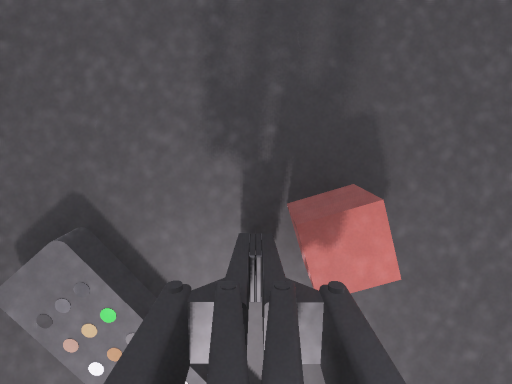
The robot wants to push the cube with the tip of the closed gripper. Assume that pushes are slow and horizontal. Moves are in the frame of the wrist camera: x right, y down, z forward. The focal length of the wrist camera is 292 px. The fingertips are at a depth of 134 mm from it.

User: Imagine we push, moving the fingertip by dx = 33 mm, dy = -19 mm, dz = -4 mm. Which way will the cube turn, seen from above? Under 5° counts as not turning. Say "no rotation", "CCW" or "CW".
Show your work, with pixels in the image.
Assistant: The push goes from [255, 253] to [329, 211].
In the image, it goes mostly right.
The center of mass is at [337, 237]. Projected to the push's height, it's at [332, 230].
The push's line passes above the center of mass.
Pushing right, above the center of mass, turns it clockwise.
Answer: CW

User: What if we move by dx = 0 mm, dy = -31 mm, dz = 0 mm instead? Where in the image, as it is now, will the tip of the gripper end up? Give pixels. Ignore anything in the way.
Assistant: [255, 186]
